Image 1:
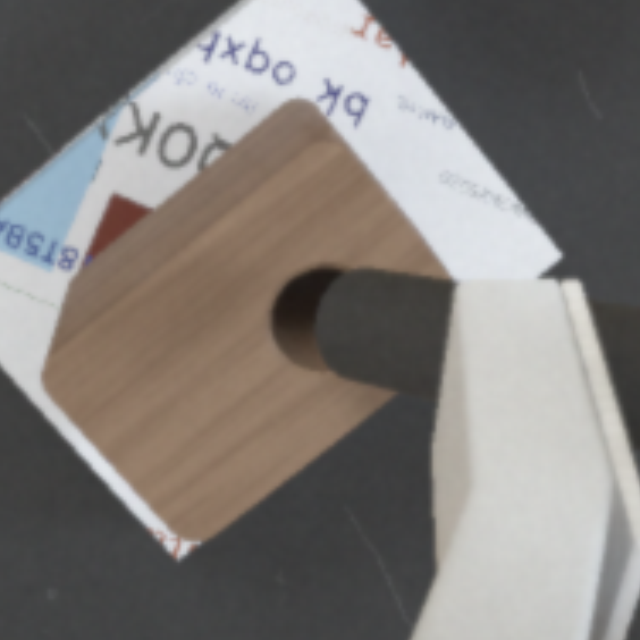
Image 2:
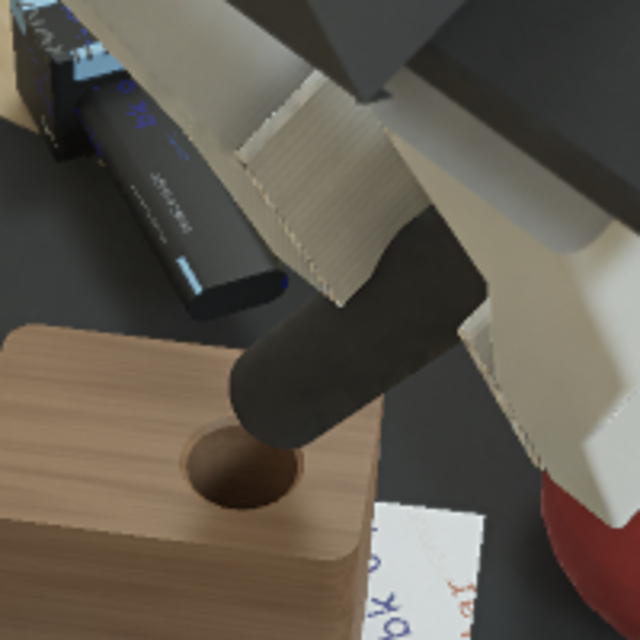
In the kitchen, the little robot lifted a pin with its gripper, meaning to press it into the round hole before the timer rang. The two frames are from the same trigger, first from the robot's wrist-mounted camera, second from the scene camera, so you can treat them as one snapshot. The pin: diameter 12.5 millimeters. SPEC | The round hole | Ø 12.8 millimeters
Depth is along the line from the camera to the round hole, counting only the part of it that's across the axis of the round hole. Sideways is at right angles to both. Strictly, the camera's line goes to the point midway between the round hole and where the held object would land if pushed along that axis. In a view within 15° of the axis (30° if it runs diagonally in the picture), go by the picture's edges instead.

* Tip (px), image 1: (361, 324)
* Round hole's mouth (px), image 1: (325, 321)
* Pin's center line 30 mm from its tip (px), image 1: (557, 362)
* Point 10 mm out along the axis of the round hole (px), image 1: (333, 345)
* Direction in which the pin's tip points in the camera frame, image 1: [-0.52, -0.04, 0.85]
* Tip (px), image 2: (279, 395)
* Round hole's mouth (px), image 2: (242, 462)
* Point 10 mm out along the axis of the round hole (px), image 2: (242, 403)
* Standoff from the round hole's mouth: 11.7 mm
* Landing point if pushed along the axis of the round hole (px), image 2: (277, 464)
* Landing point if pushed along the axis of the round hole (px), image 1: (350, 297)
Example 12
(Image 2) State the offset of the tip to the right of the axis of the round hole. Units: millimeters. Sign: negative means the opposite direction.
4.1
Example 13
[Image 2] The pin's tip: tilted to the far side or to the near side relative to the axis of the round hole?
Far side
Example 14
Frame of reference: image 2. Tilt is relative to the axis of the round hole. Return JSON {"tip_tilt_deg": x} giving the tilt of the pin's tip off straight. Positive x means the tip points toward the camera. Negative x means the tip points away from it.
{"tip_tilt_deg": -21}
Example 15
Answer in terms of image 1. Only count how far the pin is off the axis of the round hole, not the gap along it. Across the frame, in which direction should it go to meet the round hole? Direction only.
left
